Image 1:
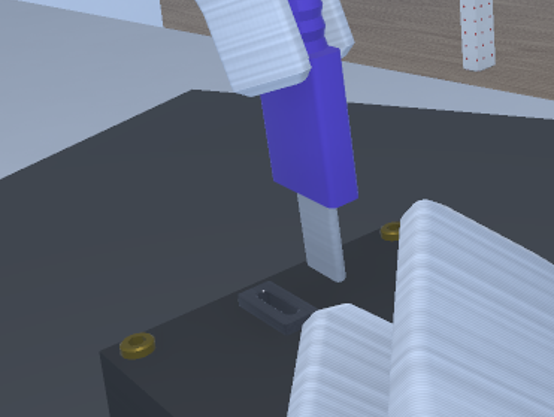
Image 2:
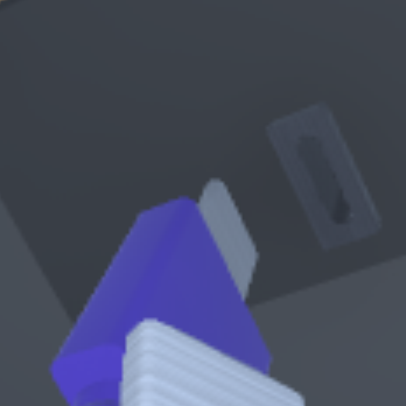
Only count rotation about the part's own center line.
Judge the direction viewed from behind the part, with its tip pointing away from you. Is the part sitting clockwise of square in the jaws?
yes
